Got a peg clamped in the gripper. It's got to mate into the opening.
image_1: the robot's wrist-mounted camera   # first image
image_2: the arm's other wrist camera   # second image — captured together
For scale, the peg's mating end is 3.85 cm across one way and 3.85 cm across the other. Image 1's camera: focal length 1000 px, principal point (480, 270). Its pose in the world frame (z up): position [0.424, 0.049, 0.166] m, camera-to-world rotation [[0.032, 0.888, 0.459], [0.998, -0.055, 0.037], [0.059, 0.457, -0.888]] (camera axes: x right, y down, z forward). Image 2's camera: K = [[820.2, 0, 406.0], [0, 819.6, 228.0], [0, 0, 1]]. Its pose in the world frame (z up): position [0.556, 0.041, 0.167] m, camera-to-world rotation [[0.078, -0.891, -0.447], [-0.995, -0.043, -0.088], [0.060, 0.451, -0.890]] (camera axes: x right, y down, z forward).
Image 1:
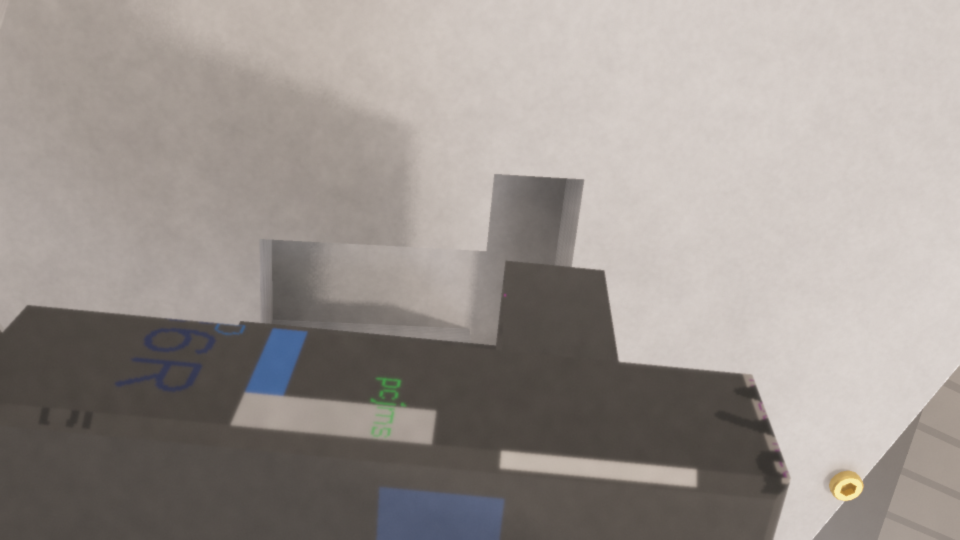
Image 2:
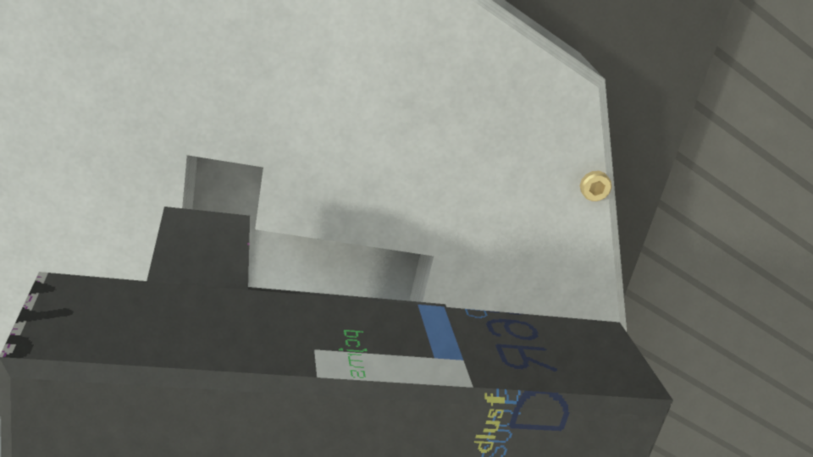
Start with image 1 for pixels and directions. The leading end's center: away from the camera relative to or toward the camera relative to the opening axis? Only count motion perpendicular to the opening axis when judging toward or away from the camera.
away
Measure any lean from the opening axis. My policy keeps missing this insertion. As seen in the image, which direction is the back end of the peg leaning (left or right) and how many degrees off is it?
Left, 6 degrees
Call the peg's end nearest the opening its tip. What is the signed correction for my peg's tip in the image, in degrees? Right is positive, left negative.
-6°
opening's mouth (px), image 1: (414, 311)
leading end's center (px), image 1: (412, 398)
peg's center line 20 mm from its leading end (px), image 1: (391, 516)
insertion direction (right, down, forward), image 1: [-0.06, -0.46, 0.89]
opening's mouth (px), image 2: (301, 287)
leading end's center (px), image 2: (298, 341)
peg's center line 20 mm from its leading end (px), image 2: (305, 439)
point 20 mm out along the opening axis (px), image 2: (294, 363)
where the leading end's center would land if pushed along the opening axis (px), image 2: (304, 278)
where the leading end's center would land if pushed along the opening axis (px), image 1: (412, 322)
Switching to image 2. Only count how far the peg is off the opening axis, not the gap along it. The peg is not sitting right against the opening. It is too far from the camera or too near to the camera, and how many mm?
Too near to the camera, by 2 mm.
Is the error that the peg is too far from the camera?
No
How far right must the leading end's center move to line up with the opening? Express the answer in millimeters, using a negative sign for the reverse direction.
0
